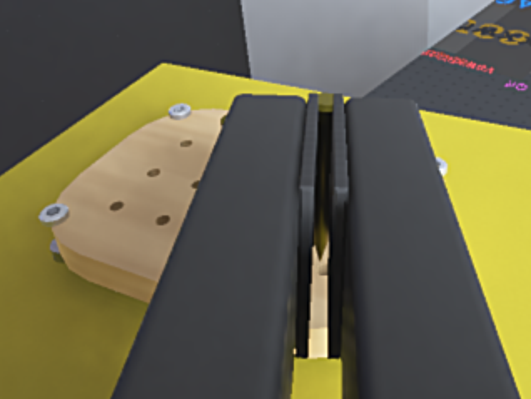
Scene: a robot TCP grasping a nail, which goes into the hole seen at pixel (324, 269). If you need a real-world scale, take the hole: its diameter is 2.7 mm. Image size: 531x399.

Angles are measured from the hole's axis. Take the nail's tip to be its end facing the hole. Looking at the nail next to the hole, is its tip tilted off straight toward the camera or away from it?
Its tip is tilted off toward the camera.
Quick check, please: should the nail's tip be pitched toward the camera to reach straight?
No
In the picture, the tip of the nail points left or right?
left
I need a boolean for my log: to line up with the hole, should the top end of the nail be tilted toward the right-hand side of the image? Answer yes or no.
no
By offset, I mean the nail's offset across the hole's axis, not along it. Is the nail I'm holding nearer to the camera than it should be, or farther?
It's nearer than it should be.
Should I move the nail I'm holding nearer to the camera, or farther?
I should move it farther.
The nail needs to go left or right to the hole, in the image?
Right
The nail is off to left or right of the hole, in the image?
Left
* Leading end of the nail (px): (320, 260)
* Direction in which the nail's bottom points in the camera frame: [-0.04, 0.96, 0.29]
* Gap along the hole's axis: 5.9 mm
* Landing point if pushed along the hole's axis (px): (322, 289)
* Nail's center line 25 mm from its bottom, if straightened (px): (307, 121)
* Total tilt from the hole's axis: 11°
